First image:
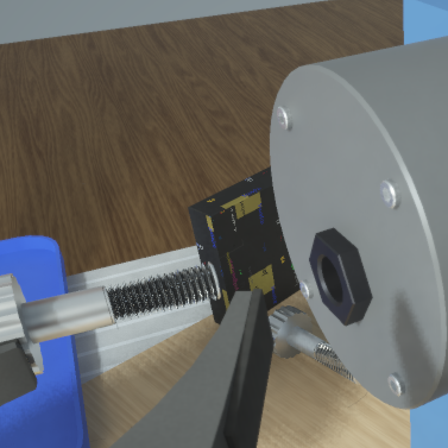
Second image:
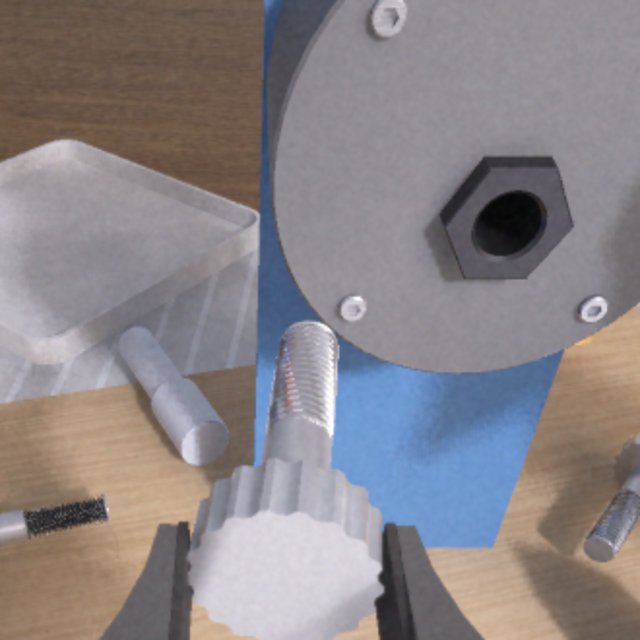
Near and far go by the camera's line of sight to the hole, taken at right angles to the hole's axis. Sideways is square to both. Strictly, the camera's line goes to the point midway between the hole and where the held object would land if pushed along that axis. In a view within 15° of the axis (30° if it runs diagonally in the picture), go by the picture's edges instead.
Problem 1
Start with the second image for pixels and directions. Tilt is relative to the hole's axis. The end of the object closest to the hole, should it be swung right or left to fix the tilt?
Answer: It should be swung left.
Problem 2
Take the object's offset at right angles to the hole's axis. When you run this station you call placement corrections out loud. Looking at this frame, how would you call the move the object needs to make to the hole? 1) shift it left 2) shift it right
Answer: 2
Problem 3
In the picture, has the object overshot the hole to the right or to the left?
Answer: It has overshot to the left.
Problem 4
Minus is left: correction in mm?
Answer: 42 mm
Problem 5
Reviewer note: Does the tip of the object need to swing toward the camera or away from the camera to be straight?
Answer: The tip needs to swing 4° toward the camera.
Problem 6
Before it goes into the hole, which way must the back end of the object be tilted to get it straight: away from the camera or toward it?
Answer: The back end must be tilted 4° away from the camera.
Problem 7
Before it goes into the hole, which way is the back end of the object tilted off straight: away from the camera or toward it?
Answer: The back end is tilted 4° toward the camera.
